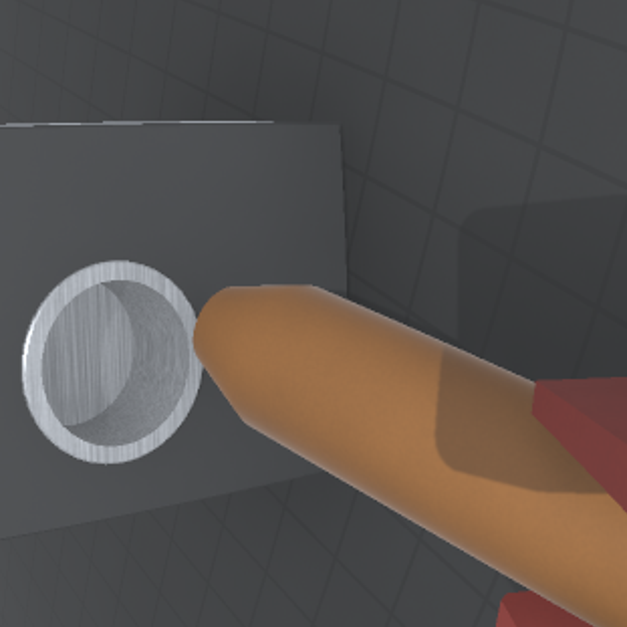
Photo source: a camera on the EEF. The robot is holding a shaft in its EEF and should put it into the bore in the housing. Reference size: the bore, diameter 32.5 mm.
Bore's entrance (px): [118, 363]
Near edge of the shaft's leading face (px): [195, 322]
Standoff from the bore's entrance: 5.5 mm
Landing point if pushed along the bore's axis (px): [209, 324]
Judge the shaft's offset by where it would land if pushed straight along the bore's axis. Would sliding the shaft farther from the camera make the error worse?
Yes
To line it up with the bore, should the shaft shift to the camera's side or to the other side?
the camera's side
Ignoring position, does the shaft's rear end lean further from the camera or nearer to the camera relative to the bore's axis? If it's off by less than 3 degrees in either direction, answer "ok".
Further
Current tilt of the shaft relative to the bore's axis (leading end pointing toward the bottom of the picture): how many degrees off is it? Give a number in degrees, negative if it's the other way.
-13.0
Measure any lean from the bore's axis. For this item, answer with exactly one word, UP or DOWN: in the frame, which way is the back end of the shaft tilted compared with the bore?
DOWN
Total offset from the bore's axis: 21.9 mm
